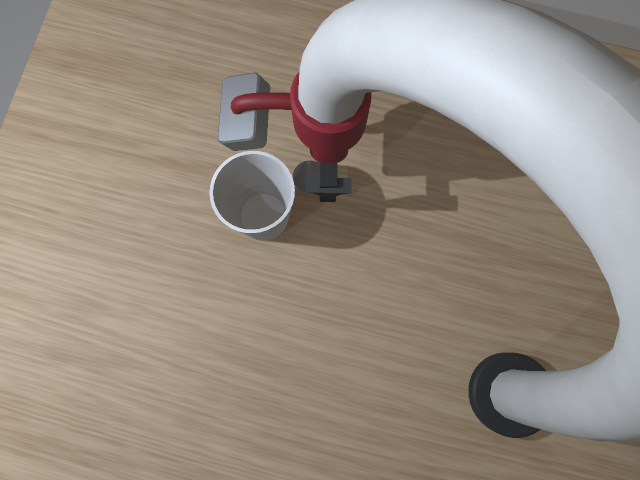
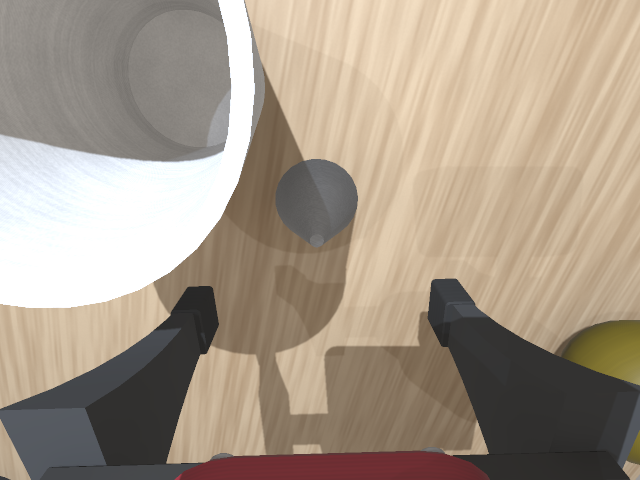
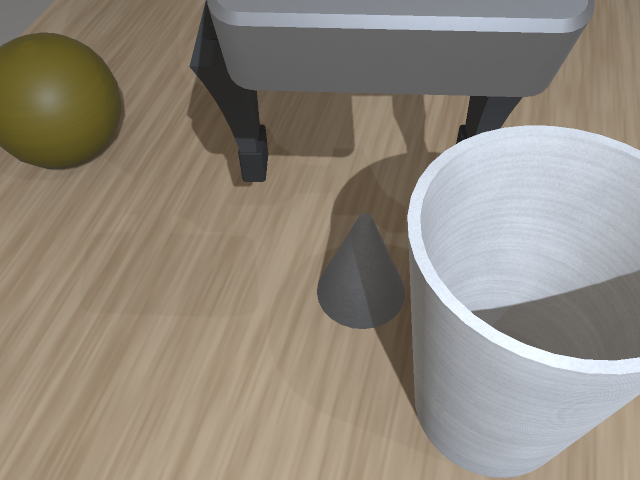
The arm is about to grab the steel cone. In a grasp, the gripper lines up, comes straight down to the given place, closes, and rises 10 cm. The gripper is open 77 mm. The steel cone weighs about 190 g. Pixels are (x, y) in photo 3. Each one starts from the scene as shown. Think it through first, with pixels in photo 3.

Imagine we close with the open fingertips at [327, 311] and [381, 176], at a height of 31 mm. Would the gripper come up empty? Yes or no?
Way in: clear.
The fingers overlap it by 20 mm from their tips.
Width at the pads: 17 mm
Once gripped, the pads press on it about 20° from head-on.
Weight: about 190 g
Center of mass: [362, 272], 2 mm horizontally from the middle of where it's gripped
The pads can hold that.
Answer: No

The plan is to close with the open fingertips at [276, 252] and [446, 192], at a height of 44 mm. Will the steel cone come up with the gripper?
Way in: clear.
The fingers overlap it by 7 mm from their tips.
Width at the pads: 9 mm
Once gripped, the pads press on it about 20° from head-on.
Weight: about 190 g
Center of mass: [362, 272], 0 mm horizontally from the middle of where it's gripped
The pads can hold that.
Answer: Yes

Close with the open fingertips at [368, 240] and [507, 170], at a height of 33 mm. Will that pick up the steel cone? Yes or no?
Way in: a finger hits the steel cone at [369, 222].
Answer: No

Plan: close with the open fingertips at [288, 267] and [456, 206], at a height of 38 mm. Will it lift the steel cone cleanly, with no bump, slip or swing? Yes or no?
Way in: clear.
The fingers overlap it by 13 mm from their tips.
Width at the pads: 13 mm
Once gripped, the pads press on it about 20° from head-on.
Weight: about 190 g
Center of mass: [362, 272], 0 mm horizontally from the middle of where it's gripped
The pads can hold that.
Answer: Yes

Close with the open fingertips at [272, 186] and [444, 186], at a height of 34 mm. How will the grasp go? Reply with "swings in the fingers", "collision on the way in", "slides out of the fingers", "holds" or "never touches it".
Way in: clear.
Between the pads: nothing. They close 18 mm to the side of it.
Answer: never touches it
